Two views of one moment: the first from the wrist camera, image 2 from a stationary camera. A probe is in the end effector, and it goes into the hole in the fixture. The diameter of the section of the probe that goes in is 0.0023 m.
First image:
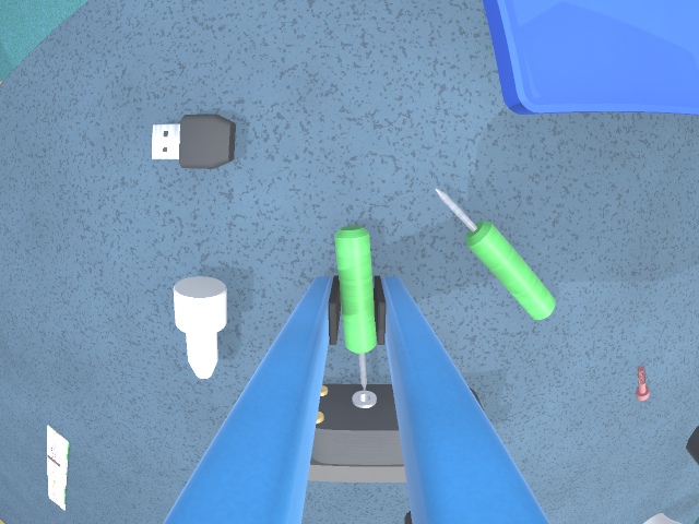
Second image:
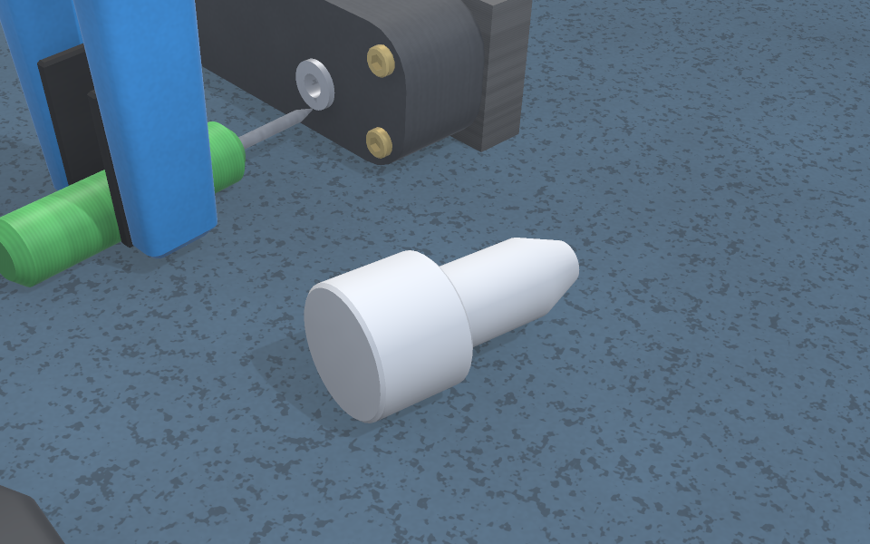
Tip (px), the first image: (364, 389)
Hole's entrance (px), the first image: (364, 397)
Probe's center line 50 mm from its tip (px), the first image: (354, 266)
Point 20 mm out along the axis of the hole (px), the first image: (365, 353)
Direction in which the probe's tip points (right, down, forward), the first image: [0.08, 0.94, 0.32]
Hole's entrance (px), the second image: (312, 85)
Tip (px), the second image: (312, 109)
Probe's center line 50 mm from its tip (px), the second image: (76, 223)
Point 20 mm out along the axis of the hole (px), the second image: (220, 121)
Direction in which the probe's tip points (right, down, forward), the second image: [0.65, -0.43, 0.62]
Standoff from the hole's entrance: 0 mm
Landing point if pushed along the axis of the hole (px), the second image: (312, 109)
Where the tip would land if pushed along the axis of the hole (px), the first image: (364, 390)
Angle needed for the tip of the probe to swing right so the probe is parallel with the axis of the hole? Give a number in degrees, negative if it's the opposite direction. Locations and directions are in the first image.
-4
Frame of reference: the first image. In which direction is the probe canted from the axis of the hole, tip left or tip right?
Right
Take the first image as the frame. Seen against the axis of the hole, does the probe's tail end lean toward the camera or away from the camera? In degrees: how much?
Away, 1°
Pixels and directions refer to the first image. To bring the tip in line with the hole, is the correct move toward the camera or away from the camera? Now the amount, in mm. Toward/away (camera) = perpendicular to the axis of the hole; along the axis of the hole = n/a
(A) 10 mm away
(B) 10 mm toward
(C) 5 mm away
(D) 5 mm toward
D
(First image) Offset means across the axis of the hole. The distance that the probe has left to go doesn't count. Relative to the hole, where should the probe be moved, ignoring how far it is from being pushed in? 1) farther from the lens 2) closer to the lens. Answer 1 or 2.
2
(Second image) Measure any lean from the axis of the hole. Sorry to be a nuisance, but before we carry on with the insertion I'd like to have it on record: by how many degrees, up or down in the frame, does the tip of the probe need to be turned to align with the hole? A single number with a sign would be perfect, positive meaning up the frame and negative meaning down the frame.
-3°
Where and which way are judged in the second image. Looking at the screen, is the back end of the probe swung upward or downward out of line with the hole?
downward
